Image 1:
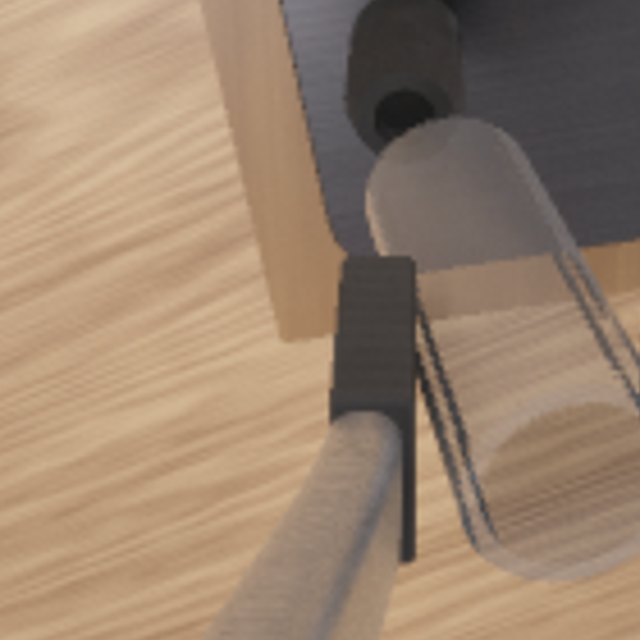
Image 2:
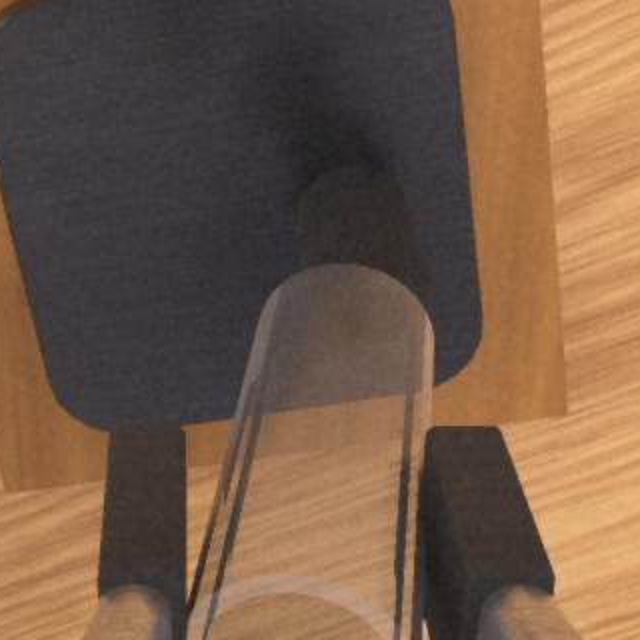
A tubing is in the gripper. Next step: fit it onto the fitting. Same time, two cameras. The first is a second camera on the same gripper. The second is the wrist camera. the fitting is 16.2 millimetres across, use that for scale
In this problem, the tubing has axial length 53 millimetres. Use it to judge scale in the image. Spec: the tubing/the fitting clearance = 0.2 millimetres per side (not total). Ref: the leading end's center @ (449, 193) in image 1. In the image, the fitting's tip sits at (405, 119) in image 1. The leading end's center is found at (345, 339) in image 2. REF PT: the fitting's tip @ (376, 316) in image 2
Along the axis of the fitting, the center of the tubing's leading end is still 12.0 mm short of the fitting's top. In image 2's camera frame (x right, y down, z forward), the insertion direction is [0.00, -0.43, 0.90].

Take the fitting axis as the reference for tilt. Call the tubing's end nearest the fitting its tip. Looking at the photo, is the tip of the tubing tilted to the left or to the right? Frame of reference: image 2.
To the right.
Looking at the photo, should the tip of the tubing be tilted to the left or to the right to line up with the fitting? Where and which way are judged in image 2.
To the left.
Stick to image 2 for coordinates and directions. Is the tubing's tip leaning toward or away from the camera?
It's leaning away from the camera.
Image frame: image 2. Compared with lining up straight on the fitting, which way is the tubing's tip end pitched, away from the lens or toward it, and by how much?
Away from the lens, 3°
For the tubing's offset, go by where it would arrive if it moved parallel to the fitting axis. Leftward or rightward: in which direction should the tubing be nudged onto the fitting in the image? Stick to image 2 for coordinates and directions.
Rightward
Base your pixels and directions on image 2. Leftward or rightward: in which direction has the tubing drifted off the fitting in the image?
Leftward
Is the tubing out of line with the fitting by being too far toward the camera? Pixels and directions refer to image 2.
Yes
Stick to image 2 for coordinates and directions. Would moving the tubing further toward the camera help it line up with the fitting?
No
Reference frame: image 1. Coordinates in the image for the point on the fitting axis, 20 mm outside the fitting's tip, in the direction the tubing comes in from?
(404, 193)
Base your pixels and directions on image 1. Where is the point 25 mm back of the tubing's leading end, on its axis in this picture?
(498, 307)
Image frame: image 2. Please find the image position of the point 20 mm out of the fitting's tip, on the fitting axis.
(398, 410)
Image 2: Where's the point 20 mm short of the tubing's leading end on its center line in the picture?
(330, 440)
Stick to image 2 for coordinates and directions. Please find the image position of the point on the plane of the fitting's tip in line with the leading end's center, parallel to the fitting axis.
(334, 286)
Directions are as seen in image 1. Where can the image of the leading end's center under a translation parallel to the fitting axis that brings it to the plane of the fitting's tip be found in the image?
(446, 149)
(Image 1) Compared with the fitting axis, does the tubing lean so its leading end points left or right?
left
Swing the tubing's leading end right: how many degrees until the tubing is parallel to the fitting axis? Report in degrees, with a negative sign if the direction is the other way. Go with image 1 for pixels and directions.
10
